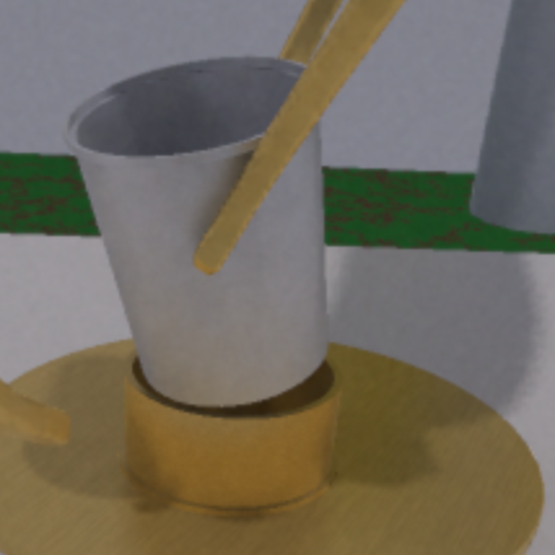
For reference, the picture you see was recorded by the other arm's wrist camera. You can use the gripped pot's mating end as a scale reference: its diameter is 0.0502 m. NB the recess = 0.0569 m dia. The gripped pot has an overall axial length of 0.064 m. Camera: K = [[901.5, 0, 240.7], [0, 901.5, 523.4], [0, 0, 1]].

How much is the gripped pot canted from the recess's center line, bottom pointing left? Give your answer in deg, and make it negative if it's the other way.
-11
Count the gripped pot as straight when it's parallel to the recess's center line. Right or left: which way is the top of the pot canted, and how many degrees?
Left, 11 degrees
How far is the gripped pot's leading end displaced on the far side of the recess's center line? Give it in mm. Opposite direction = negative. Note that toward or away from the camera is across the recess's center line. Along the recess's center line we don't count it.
-8.8
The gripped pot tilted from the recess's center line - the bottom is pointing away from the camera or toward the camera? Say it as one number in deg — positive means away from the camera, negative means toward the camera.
10
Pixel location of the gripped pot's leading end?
[234, 349]
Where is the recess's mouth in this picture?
[233, 369]
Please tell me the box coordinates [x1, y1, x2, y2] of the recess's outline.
[132, 330, 334, 415]
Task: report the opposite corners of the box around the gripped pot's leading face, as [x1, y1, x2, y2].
[143, 300, 328, 406]
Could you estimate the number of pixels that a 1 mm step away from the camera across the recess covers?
1.5
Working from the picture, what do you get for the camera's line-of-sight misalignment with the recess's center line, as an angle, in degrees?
66
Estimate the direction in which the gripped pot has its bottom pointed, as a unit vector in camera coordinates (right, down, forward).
[0.14, 0.72, 0.68]
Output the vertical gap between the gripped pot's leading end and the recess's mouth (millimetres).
9.5
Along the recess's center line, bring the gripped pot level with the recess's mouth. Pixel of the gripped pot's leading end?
[232, 382]
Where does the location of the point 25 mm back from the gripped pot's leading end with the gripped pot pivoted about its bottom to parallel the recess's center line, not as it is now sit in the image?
[239, 256]
